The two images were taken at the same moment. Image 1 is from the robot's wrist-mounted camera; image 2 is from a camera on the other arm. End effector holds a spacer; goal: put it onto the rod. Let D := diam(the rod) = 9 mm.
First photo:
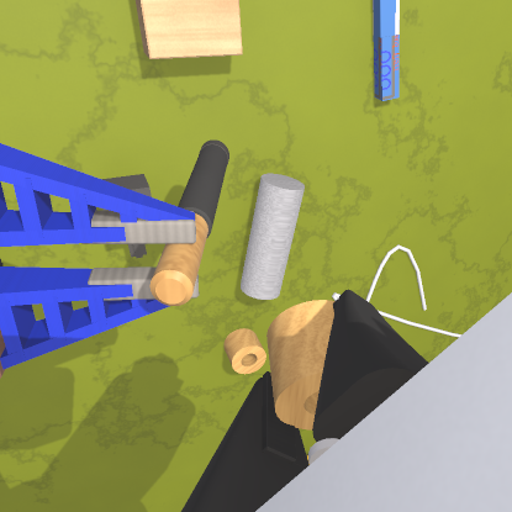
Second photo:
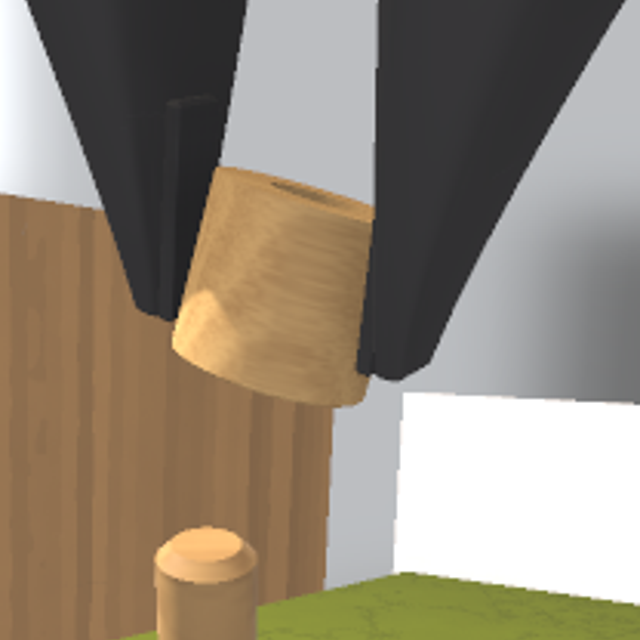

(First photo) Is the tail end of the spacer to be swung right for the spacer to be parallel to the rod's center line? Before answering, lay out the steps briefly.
Leading end at (314, 332)
10 mm back along its center line: (322, 368)
If it were straight, that would be at (318, 360)
The difference has a component of 5.7 px right
At about 4.8 px/mm, that's 5.7 / 4.8 = 1.2 mm
Its tail end leans asin(1.2 / 10) = 7° that way, so its leading end points left
Answer: no

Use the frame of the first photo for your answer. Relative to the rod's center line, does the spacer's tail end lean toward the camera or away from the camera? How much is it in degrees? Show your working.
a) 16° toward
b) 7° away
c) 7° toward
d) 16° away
If it were straight, the spacer would be seen about 35° from end-on
It's seen about 51° from end-on
Its tail end leans 51 - 35 = 16° away from the camera, so its leading end points toward the camera
Answer: d

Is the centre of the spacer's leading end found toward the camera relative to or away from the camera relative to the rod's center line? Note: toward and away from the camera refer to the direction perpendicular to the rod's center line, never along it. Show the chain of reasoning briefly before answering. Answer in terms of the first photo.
The first photo: leading end at (314, 332), rod at (170, 291)
The second photo: leading end at (267, 371), rod at (206, 544)
Let g be the gap along the axis, d the offset away from the first photo's camera, and s the offset to the right in the first photo
s ≈ 31.3 mm
In the first photo it looks -0.7 mm out along the axis: 0.52 g + 0.82 d - 0.22 s = -0.7
In the second photo it looks 18.1 mm out along the axis: 0.89 g - 0.03 d + 0.46 s = 18.1
Solving: g = 4.3 mm, d = 4.8 mm
Answer: away
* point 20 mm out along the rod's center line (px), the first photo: (152, 347)
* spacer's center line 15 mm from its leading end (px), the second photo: (308, 229)
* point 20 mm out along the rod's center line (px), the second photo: (204, 317)
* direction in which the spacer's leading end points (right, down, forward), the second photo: [-0.26, 0.87, 0.41]
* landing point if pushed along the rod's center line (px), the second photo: (267, 410)
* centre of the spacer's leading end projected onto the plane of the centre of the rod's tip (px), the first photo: (313, 321)
